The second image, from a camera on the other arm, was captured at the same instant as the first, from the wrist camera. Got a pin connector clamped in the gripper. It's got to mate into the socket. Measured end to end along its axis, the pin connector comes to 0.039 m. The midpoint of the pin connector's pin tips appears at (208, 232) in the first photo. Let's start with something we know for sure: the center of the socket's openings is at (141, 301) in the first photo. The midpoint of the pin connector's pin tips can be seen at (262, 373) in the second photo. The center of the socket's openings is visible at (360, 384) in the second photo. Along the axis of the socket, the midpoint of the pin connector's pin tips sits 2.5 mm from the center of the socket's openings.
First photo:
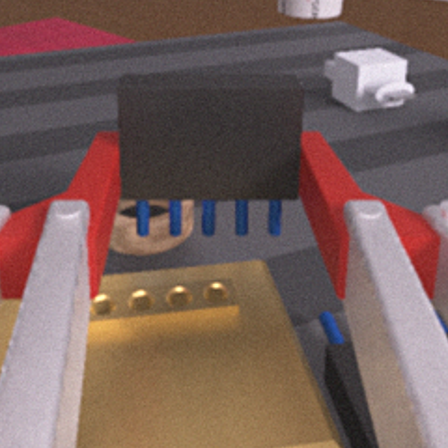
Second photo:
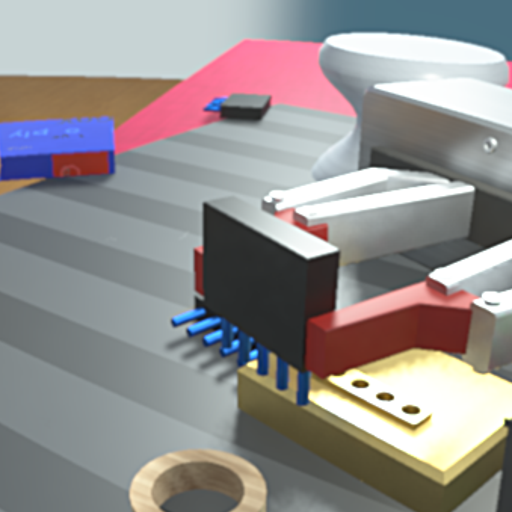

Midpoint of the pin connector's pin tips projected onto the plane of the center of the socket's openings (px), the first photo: (208, 241)

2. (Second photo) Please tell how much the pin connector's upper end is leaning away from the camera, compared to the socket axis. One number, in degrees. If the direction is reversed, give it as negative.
0

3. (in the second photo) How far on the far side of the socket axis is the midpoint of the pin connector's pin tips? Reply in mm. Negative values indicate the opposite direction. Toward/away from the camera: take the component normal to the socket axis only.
-1

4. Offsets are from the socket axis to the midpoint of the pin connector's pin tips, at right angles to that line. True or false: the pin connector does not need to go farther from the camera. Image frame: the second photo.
False

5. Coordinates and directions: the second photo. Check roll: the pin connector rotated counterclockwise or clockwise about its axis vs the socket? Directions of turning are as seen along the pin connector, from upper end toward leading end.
Clockwise
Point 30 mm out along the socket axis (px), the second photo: (369, 275)

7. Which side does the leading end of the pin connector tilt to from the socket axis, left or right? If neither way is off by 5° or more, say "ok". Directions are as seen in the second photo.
ok
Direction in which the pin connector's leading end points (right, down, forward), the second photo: [-0.09, 0.89, 0.46]

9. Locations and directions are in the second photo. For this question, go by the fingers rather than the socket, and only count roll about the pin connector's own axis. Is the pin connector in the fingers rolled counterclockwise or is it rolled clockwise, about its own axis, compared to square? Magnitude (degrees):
0°
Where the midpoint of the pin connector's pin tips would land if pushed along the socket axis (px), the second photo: (262, 381)
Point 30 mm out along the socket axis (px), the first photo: (138, 171)

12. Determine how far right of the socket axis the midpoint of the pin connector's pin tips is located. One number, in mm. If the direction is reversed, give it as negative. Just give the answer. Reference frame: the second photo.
-24

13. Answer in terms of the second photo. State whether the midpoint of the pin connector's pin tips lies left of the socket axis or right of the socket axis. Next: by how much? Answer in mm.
Left, 24 mm
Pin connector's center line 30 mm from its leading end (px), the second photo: (265, 261)
